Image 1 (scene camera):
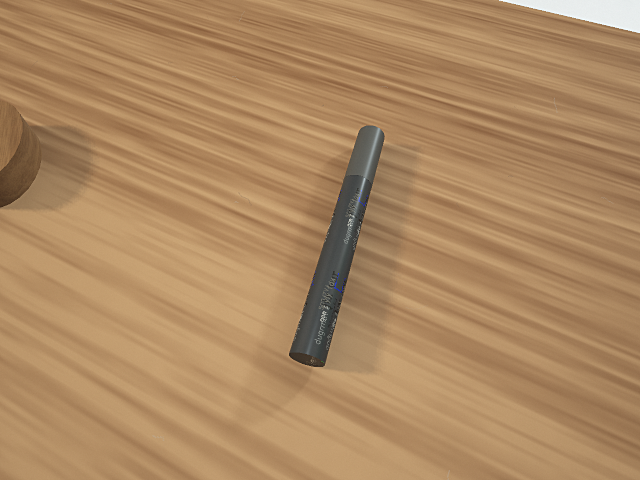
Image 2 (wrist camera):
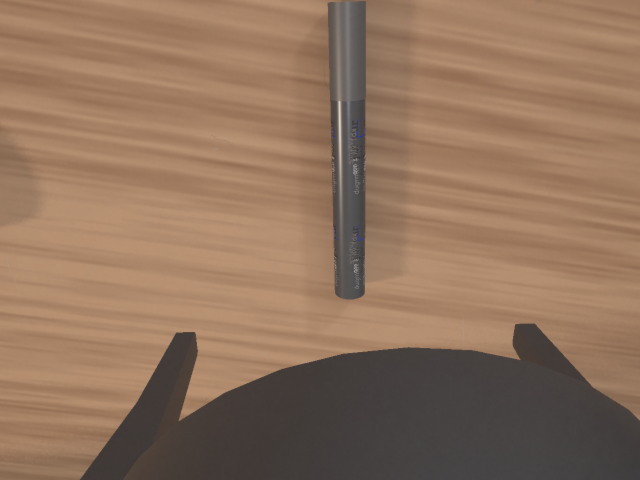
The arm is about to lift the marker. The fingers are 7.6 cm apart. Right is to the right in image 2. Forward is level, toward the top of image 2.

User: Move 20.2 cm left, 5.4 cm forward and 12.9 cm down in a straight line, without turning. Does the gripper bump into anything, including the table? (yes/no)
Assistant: no
